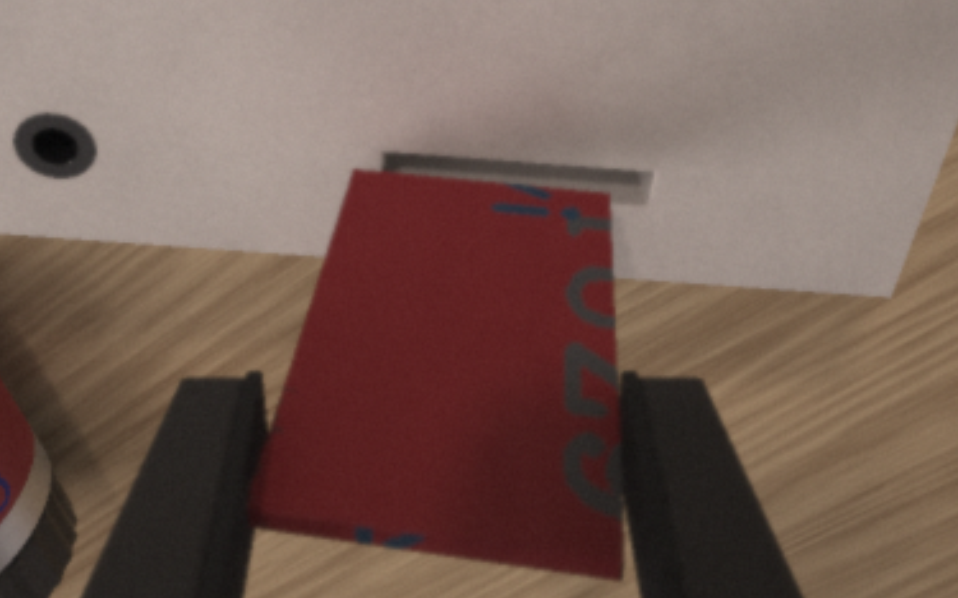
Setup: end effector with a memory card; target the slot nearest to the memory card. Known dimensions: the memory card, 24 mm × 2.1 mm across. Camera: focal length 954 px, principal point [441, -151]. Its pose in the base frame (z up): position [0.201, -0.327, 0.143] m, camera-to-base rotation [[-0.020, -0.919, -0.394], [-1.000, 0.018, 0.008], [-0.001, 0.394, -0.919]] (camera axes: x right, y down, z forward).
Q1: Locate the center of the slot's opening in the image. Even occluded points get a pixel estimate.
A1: [518, 181]

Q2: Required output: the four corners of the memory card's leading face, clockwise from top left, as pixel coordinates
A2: [353, 167], [610, 191], [608, 209], [354, 184]

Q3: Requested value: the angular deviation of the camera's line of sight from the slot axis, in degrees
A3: 43°

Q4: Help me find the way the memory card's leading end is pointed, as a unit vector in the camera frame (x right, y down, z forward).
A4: [0.13, -0.38, 0.92]

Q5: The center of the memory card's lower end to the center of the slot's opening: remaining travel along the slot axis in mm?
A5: 2.9 mm

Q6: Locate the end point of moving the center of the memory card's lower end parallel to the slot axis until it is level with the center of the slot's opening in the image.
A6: [478, 166]

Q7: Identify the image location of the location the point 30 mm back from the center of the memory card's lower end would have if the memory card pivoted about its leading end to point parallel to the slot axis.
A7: [496, 522]

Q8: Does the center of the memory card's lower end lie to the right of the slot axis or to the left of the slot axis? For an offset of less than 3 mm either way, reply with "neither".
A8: left

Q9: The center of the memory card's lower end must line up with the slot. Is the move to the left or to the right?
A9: right

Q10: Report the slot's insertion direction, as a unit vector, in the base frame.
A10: [0.00, 0.00, -1.00]

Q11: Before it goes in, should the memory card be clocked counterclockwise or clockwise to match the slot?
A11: clockwise

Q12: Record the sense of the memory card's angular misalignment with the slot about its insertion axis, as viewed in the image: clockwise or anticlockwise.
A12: anticlockwise

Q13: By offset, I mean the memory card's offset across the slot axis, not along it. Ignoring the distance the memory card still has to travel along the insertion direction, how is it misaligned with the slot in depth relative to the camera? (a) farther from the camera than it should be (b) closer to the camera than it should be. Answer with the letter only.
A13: b

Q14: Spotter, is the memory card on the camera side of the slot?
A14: Yes

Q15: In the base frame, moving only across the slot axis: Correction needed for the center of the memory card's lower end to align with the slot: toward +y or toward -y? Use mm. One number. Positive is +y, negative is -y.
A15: -3.8

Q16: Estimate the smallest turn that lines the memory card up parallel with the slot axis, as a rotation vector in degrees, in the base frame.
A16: [8, -1, 0]

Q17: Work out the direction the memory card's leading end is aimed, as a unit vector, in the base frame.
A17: [-0.02, -0.13, -0.99]

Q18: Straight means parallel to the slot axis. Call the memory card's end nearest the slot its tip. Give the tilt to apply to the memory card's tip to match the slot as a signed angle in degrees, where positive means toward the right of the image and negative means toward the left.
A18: -8°

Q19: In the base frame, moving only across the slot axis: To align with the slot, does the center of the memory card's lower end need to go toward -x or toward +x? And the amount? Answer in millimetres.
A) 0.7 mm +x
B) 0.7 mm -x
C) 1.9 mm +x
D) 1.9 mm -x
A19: D
